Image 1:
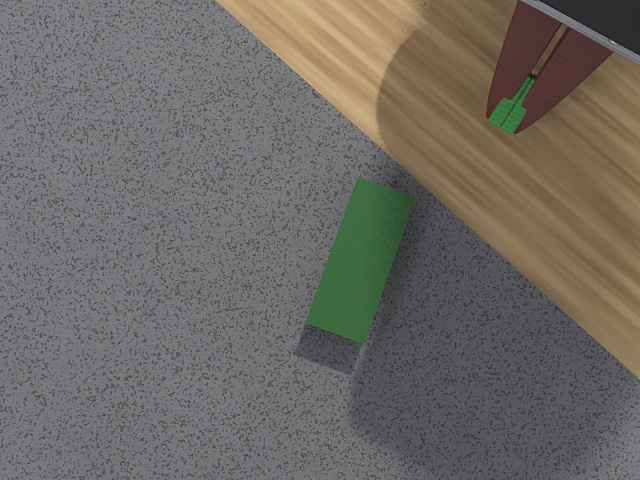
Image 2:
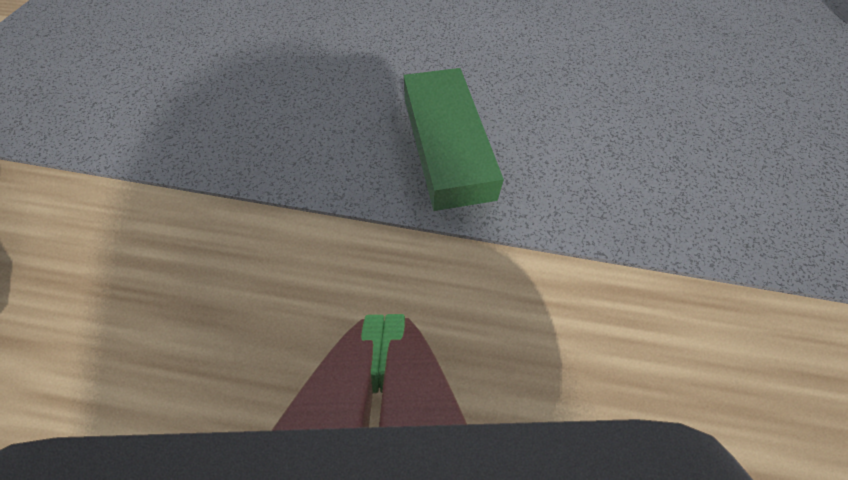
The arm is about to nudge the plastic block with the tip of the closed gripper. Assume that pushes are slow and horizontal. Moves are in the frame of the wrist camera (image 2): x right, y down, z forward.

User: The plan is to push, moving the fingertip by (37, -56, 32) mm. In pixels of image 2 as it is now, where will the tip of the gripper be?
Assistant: (488, 162)

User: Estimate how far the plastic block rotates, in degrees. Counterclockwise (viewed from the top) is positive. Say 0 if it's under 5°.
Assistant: 16

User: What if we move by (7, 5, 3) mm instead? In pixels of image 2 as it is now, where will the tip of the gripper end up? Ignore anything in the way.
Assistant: (409, 335)
